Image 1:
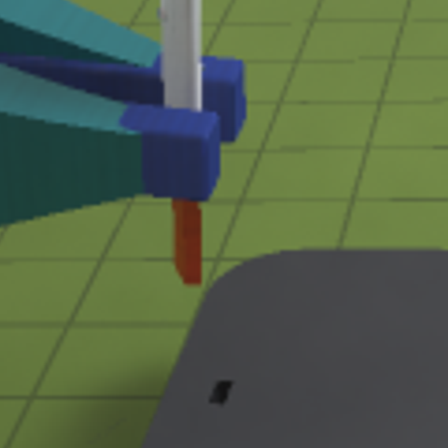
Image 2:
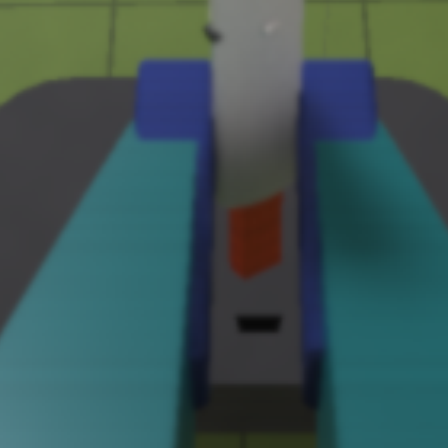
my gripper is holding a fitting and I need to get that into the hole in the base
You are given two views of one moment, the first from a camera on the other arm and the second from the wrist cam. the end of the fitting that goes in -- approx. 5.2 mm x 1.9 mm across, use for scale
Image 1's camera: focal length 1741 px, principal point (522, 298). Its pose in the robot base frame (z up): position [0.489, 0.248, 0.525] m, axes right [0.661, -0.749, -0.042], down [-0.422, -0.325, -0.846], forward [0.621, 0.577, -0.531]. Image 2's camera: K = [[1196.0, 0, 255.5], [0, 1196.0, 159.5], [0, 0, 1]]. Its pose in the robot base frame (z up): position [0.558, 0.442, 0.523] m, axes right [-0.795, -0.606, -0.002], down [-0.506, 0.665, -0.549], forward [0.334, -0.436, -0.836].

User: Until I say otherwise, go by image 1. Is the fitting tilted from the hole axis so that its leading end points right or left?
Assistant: Left
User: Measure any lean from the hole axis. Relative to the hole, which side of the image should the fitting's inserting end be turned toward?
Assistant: Right
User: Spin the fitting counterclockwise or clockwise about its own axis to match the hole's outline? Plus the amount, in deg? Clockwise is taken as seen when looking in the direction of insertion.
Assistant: 31° clockwise
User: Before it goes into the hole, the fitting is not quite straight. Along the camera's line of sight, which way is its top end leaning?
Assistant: Toward the camera
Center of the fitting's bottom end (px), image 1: (187, 275)
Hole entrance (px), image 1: (220, 392)
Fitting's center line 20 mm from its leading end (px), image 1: (183, 124)
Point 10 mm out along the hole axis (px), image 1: (209, 324)
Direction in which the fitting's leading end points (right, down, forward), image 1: [-0.08, 0.84, 0.54]
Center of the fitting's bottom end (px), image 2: (257, 265)
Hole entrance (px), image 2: (258, 323)
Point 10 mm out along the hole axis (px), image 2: (258, 281)
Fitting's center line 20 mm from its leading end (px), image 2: (257, 130)
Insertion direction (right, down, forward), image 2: [0.00, 0.55, 0.84]
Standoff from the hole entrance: 0.0167 m
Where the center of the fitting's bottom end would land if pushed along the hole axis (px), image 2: (257, 337)
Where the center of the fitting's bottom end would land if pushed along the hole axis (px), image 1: (207, 391)
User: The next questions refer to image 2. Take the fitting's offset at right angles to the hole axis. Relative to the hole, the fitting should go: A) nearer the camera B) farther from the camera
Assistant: B
